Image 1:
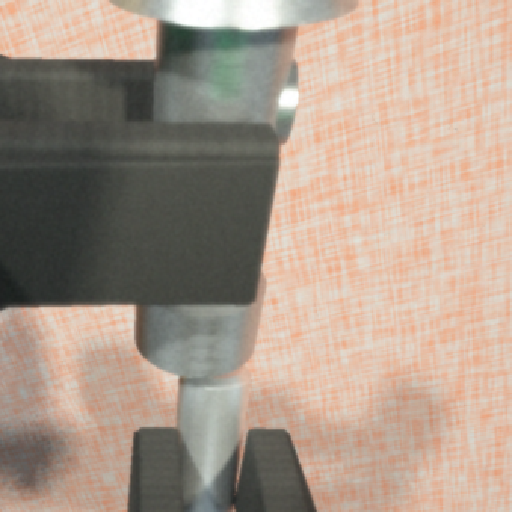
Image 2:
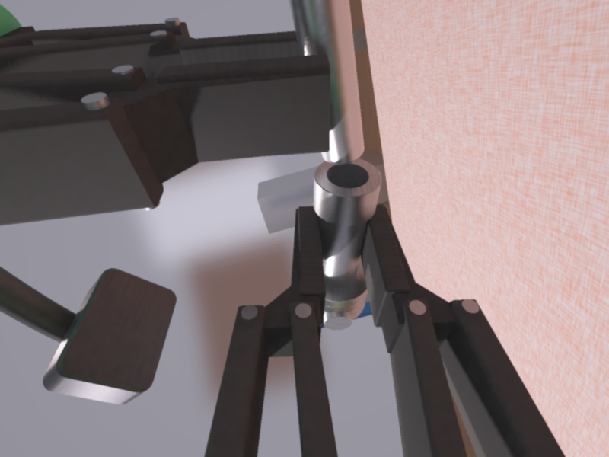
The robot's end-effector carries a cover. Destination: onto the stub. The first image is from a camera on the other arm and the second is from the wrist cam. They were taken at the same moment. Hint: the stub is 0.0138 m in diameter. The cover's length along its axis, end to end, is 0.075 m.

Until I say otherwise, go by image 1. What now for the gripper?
Tilt the cover's back end 13° farther from the camera, pivoting on its leading end. Shift the cover 4.3 mm right. Then slide it straight on.
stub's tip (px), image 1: (215, 365)
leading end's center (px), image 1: (194, 339)
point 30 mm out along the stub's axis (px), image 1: (232, 199)
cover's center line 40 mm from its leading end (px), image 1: (218, 106)
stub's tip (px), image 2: (343, 155)
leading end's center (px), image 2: (347, 175)
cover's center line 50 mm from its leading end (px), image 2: (336, 267)
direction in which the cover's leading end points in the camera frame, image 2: [-0.01, -0.70, -0.71]
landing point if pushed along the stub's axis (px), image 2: (345, 162)
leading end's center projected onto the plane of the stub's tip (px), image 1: (192, 364)
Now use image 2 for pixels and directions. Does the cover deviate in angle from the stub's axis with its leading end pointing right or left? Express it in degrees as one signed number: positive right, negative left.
+13
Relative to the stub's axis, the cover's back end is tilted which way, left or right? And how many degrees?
left, 13°
